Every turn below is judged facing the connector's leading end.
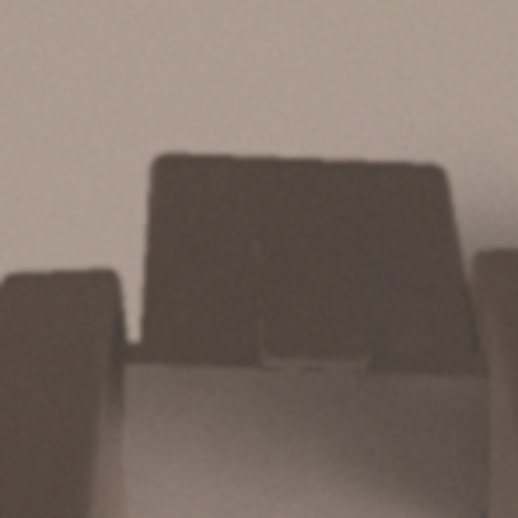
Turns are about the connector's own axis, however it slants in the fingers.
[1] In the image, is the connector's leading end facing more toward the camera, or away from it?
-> away
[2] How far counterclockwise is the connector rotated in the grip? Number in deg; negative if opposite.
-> 6.3
